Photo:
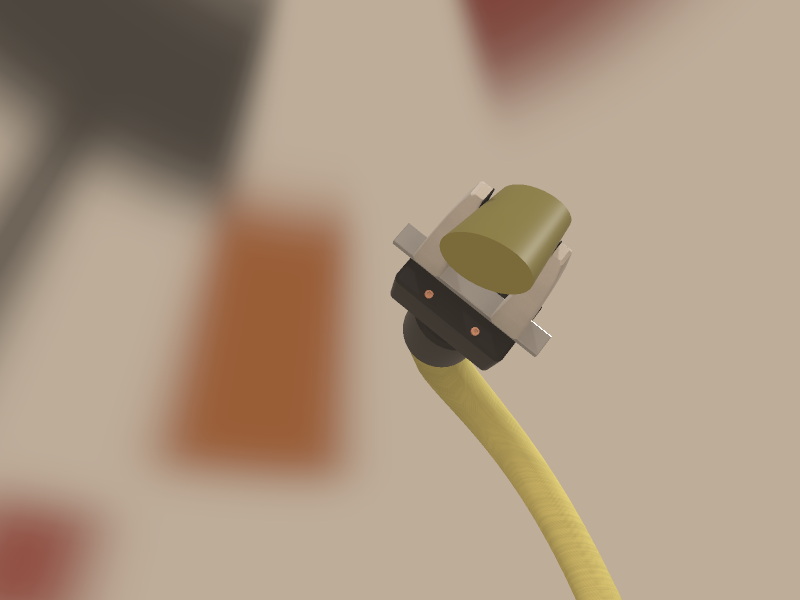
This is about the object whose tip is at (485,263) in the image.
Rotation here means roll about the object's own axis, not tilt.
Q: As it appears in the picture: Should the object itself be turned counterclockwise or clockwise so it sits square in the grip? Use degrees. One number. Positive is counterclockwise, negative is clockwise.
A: -13
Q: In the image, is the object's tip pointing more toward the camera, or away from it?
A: Toward
